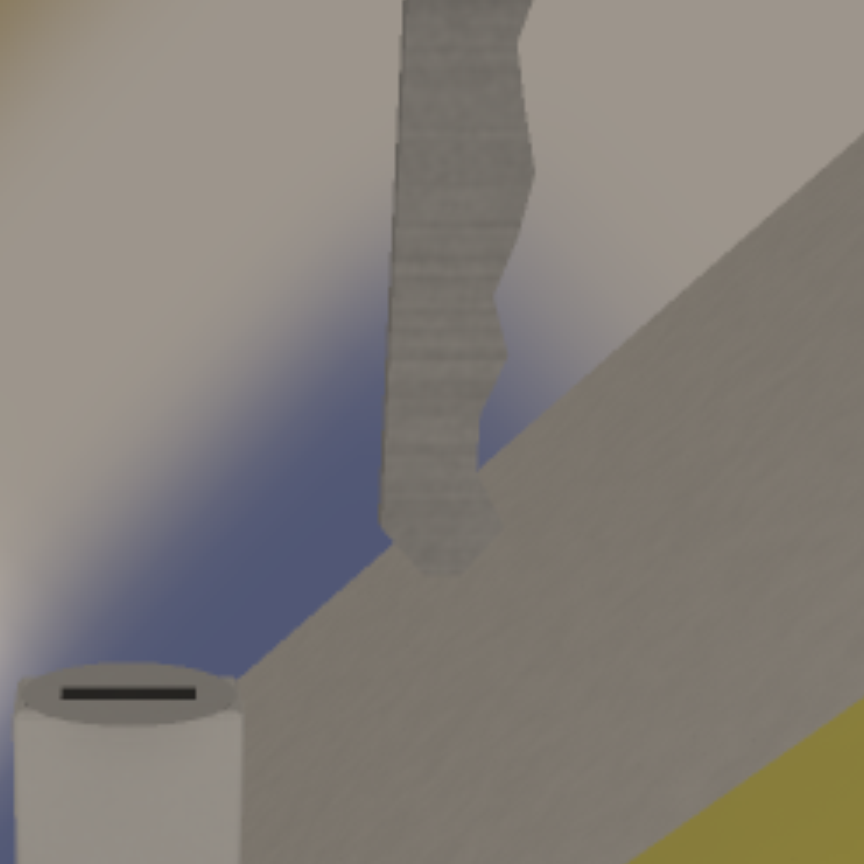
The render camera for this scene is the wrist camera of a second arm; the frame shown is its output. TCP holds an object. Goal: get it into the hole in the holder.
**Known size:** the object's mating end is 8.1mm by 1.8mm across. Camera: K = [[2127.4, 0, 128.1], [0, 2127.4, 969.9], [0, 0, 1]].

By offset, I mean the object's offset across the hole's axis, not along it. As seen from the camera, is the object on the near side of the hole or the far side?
far
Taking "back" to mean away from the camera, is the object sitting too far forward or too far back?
too far back
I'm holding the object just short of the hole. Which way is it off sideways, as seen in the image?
Right.
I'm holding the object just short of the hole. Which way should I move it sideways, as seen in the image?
Left.
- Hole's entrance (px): [128, 693]
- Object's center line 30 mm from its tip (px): [471, 60]
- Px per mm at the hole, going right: 15.3
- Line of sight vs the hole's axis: 73°
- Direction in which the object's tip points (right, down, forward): [0.00, 0.91, 0.41]
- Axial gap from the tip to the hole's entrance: 8 mm
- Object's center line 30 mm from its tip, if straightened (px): [471, 60]
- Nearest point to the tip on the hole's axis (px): [128, 572]
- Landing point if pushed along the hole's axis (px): [432, 692]
